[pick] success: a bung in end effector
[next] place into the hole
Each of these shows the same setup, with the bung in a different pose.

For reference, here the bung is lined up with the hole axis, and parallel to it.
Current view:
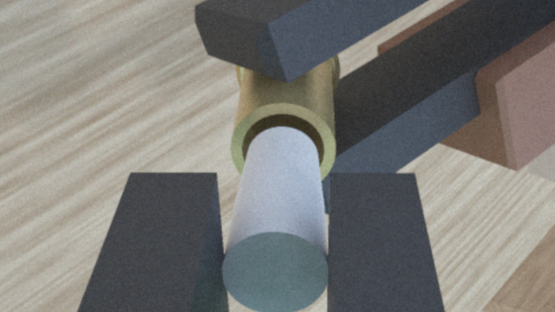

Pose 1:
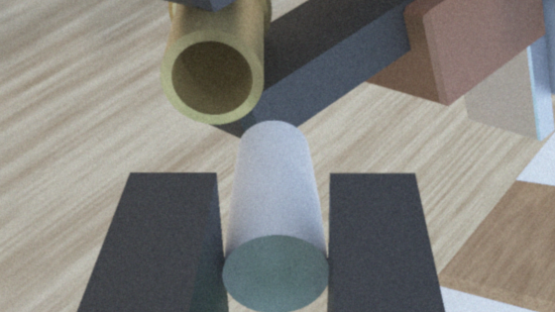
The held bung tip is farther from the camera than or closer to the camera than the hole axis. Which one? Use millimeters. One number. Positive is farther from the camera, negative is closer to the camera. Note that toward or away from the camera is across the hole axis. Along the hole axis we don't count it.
4.9

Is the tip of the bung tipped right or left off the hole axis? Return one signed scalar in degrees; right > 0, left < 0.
-0.1

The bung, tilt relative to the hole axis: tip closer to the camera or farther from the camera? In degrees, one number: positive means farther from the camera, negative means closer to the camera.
-1.8

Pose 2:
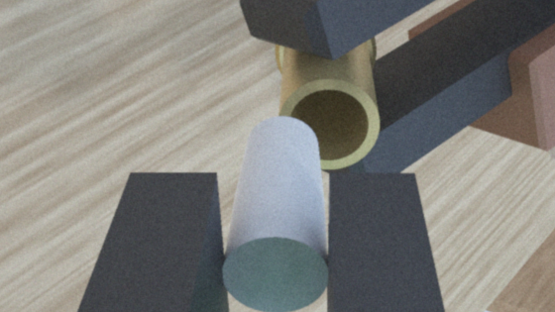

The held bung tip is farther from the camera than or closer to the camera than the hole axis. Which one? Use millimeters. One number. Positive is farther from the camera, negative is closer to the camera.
-0.4

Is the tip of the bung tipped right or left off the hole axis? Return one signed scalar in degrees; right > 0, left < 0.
-0.1

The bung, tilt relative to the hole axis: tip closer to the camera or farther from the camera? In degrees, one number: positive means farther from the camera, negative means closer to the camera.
-4.9

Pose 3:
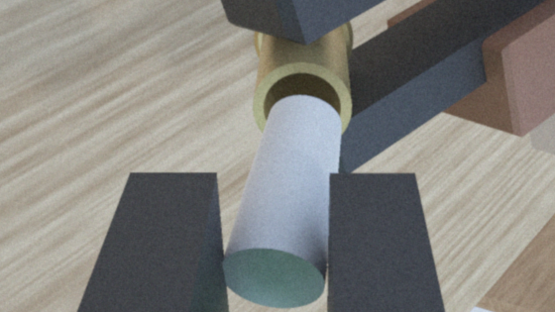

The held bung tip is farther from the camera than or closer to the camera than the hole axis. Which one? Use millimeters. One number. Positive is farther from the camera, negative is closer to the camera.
-3.9

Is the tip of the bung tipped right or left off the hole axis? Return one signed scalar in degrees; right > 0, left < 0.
7.6

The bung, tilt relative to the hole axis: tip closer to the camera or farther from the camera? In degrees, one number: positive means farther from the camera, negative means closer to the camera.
-16.3

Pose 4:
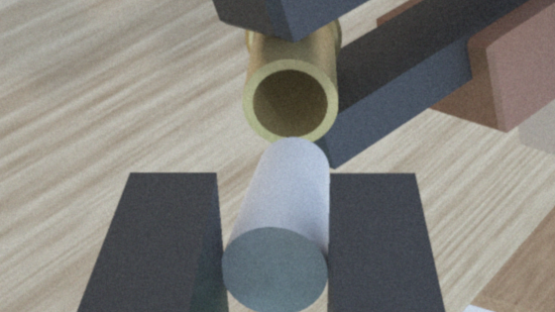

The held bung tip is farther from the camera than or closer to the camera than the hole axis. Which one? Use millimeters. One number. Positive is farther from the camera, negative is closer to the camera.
2.6

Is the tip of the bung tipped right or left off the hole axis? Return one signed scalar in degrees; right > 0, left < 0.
4.1

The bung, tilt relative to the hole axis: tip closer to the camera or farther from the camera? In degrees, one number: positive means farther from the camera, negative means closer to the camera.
4.4

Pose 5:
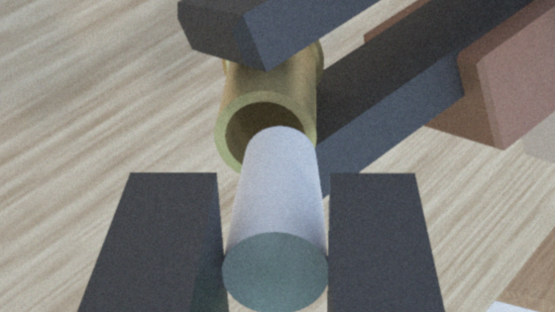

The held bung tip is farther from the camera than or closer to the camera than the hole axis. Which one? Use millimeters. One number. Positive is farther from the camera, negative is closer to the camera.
-0.3

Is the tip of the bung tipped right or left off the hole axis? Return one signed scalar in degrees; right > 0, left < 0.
-0.7

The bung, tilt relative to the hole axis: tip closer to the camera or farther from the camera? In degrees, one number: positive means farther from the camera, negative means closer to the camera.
-0.1

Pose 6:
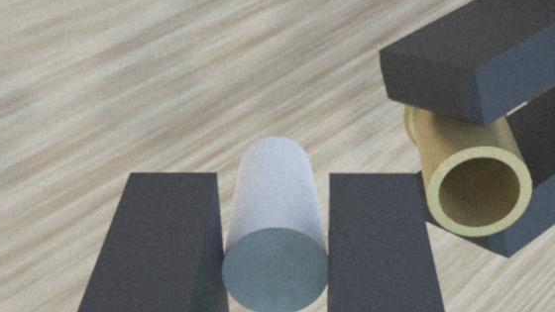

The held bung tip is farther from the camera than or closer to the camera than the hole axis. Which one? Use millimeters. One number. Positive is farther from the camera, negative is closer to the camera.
-6.8

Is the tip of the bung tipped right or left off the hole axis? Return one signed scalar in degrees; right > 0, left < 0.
-5.1

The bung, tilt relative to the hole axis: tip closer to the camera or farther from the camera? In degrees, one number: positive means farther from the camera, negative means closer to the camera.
0.7

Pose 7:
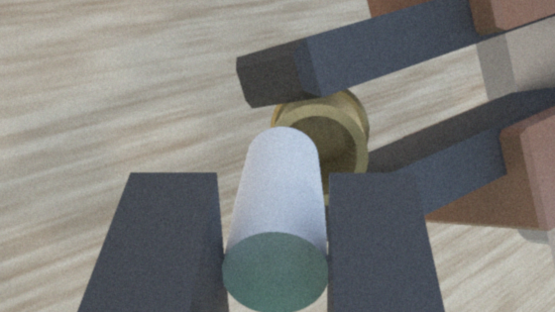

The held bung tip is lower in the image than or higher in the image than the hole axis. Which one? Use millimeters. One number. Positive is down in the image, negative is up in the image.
-0.3

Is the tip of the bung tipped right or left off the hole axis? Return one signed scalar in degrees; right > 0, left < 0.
-1.3

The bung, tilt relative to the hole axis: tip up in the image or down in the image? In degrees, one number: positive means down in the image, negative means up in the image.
-20.8
